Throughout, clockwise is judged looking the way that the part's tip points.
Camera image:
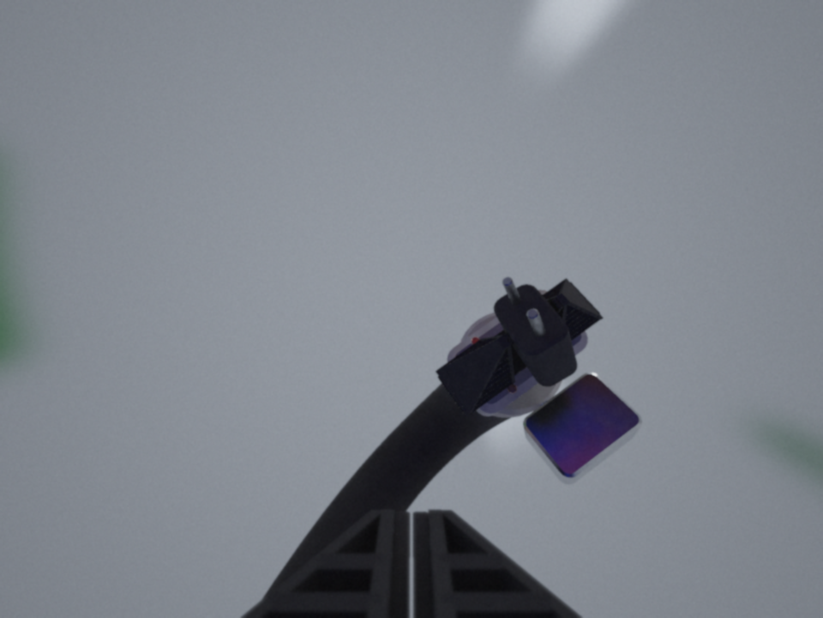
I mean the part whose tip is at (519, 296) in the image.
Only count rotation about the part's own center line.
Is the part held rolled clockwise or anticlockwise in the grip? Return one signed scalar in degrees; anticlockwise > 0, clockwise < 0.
+9

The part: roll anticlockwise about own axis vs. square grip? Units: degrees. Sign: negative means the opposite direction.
+9
